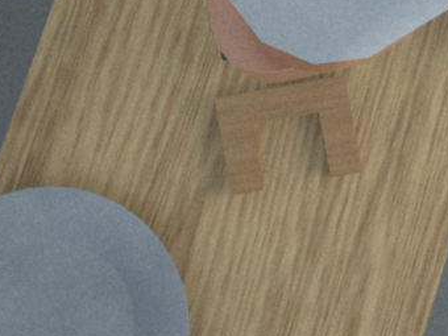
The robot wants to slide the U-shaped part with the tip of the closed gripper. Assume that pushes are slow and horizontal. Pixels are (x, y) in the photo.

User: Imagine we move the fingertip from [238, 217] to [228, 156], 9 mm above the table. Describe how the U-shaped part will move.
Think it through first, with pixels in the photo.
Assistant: In the photo, it goes mostly up.
The center of mass is at [286, 126].
The push's line passes left of the center of mass.
Pushing up, left of the center of mass, turns it clockwise.
Answer: It slides, and turns clockwise by about 20° (seen from above).
